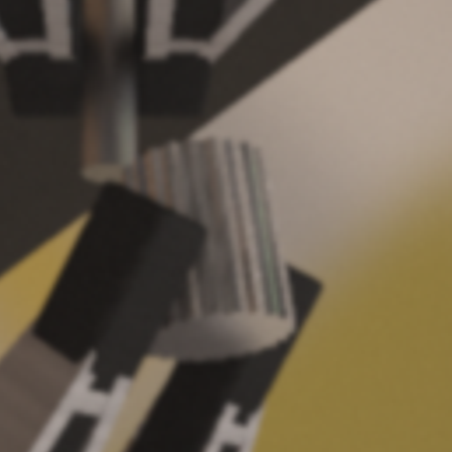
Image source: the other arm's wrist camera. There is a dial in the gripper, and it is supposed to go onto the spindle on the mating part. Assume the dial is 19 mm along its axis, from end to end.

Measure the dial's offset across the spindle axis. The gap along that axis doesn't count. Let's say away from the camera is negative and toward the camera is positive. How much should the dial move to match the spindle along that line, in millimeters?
-5 mm
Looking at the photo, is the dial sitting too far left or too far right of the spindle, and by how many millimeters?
Too far right, 10 mm
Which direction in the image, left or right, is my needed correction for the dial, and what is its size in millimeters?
Left, 10 mm
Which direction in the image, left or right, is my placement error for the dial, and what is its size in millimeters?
Right, 10 mm
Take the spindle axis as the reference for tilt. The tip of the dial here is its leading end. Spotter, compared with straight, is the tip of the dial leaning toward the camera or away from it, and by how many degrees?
Away from the camera, 4°
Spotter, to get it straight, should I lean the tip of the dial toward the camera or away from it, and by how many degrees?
Toward the camera, 4°
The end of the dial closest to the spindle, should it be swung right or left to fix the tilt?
It should be swung right.
